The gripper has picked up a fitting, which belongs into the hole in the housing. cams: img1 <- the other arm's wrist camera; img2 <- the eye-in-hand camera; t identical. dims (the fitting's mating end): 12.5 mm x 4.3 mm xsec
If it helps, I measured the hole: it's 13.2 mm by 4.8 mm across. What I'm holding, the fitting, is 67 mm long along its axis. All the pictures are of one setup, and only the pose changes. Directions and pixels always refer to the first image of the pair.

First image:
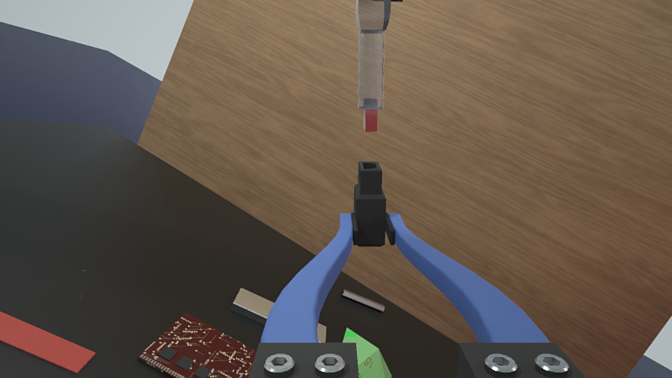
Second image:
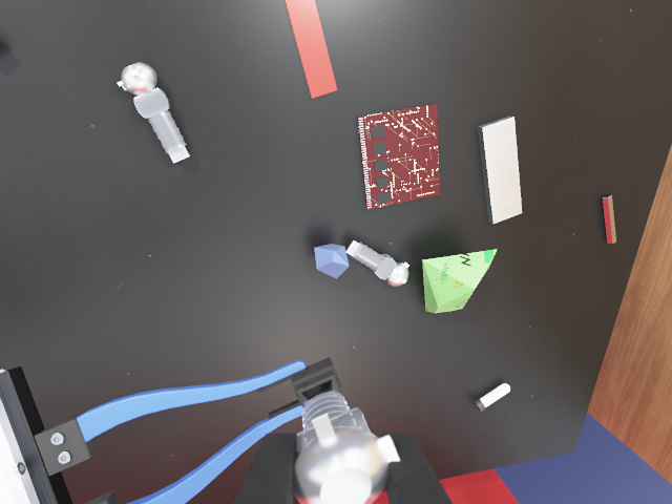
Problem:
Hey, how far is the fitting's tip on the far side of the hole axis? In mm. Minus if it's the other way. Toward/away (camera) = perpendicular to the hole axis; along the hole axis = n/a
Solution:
0.2
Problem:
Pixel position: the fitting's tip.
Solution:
[370, 130]
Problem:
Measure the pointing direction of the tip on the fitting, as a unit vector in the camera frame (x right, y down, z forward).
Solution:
[0.00, 0.97, 0.25]
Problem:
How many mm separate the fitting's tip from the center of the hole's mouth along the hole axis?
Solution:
13.1 mm

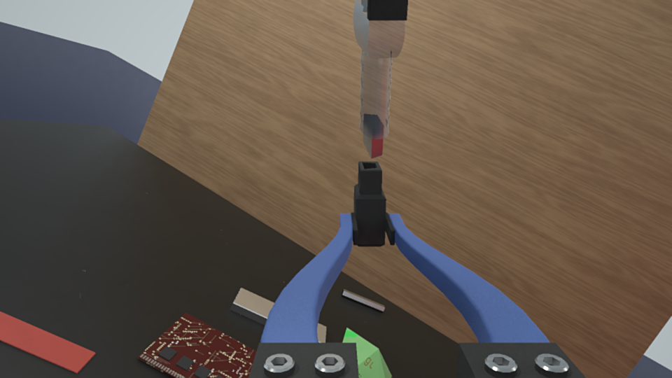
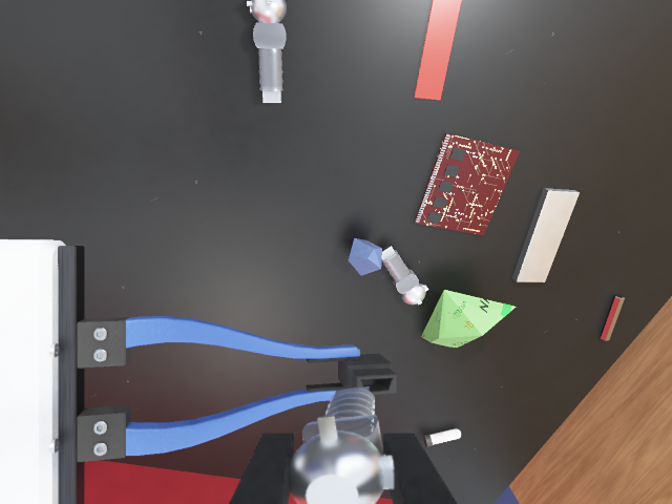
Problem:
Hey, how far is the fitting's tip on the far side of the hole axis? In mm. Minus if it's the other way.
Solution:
-11.1
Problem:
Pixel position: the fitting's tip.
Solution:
[373, 150]
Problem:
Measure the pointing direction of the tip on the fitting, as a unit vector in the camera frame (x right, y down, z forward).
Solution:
[0.01, 0.85, 0.53]
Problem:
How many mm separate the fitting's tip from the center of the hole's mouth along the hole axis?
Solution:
7.6 mm

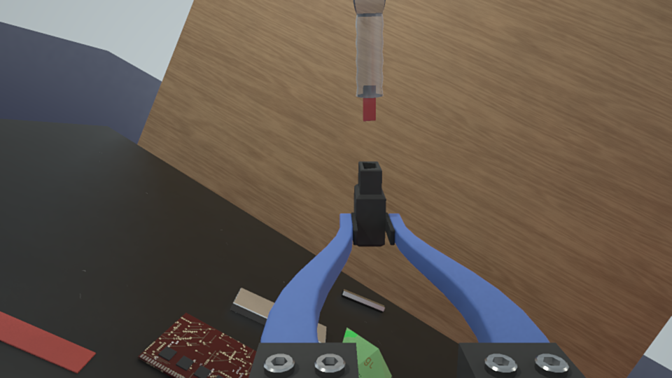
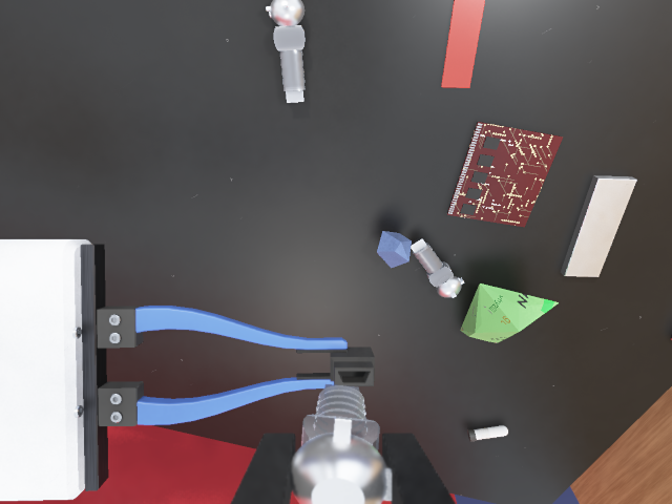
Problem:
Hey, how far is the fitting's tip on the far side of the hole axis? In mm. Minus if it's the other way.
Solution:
-5.7
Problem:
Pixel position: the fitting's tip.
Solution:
[369, 118]
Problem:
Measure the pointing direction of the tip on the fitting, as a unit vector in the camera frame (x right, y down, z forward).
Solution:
[0.02, 0.96, 0.29]
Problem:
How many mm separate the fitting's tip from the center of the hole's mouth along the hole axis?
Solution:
17.7 mm

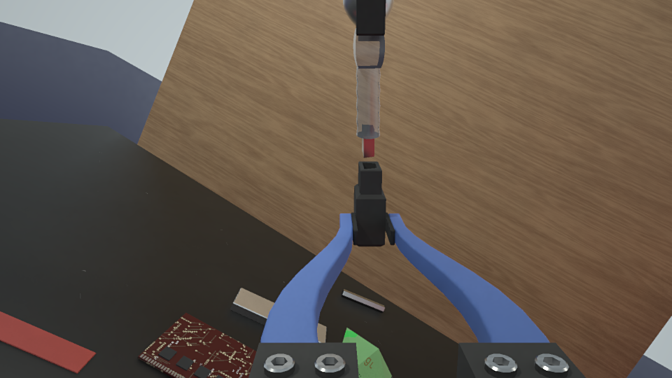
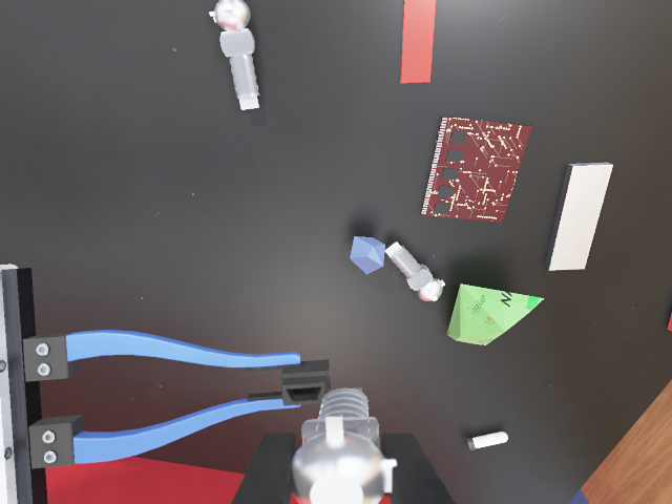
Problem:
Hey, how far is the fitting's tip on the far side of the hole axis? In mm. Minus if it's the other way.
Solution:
15.3
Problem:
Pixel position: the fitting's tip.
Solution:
[368, 154]
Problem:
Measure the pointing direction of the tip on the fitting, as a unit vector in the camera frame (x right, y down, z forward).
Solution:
[0.02, 0.95, 0.32]
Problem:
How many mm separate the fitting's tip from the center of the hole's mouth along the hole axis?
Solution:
1.5 mm

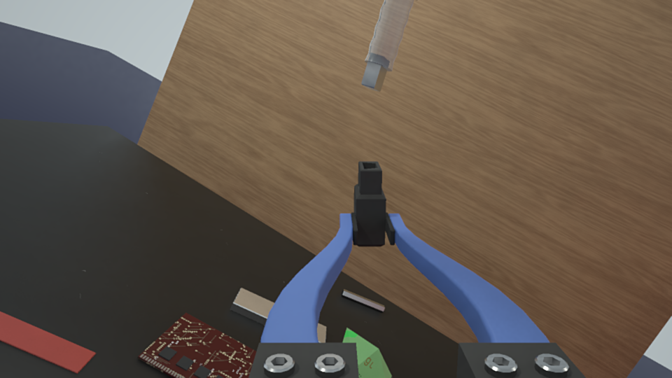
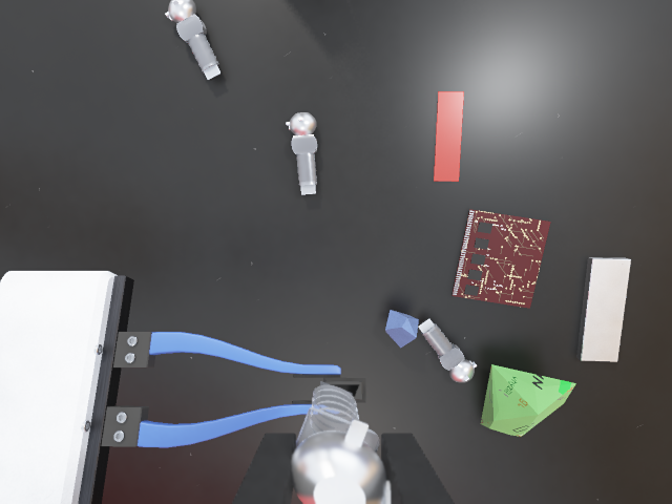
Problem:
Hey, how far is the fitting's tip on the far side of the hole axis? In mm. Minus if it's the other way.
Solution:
-2.7
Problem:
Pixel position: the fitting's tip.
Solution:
[371, 88]
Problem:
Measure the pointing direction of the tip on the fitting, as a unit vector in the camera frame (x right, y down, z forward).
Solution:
[-0.29, 0.94, 0.17]
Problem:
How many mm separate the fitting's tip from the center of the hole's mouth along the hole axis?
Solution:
27.9 mm

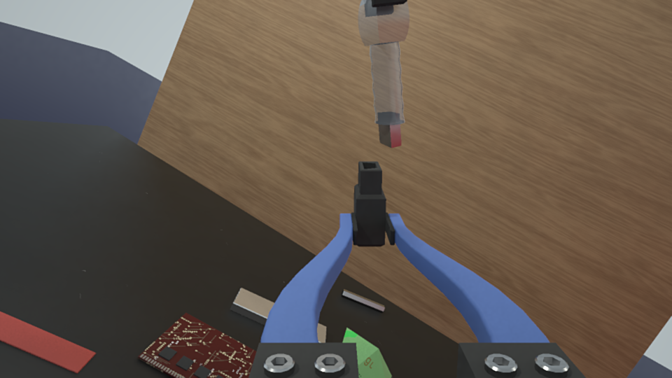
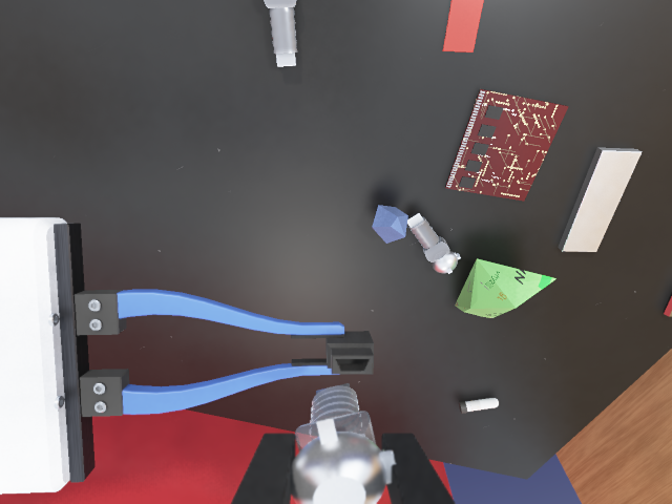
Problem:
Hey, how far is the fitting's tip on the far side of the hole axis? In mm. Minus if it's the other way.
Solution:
-6.9
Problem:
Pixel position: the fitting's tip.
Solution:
[391, 144]
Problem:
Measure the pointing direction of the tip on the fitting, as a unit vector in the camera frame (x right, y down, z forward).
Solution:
[0.10, 0.96, 0.27]
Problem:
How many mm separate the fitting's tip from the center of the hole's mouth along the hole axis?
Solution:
8.9 mm
